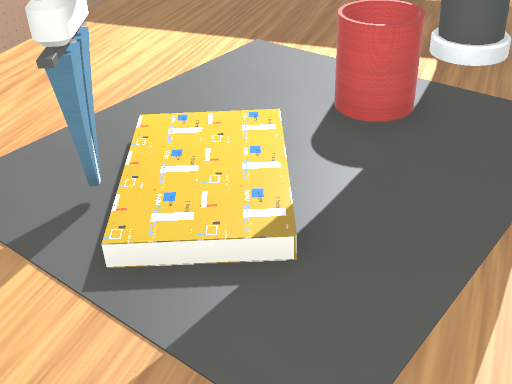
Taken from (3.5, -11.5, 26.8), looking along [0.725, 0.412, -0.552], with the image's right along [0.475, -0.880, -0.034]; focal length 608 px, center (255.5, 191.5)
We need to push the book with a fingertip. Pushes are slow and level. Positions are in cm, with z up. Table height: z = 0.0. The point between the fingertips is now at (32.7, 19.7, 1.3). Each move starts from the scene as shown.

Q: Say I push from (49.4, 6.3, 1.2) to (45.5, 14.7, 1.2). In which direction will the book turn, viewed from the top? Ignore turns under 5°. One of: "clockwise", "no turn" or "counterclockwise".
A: counterclockwise

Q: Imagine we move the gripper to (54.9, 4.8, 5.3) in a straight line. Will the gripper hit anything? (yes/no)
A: yes

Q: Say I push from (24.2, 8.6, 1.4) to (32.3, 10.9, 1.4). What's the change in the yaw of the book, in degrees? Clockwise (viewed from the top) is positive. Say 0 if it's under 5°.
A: 0

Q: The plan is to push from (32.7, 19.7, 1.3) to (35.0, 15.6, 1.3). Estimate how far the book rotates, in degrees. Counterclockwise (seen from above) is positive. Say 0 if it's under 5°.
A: 0

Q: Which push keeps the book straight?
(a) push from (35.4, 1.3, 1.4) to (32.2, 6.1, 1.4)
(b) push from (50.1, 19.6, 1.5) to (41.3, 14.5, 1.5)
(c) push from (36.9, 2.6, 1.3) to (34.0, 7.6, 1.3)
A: (b)

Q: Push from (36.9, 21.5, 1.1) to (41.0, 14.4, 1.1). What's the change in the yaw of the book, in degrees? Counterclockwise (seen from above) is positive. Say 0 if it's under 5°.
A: -24

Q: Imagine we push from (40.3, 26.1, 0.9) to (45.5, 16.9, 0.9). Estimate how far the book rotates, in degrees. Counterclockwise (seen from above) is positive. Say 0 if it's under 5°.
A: -26

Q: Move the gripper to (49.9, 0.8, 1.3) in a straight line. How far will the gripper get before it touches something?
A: About 1.9 cm

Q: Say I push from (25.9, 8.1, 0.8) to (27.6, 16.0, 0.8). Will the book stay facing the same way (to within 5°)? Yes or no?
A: No
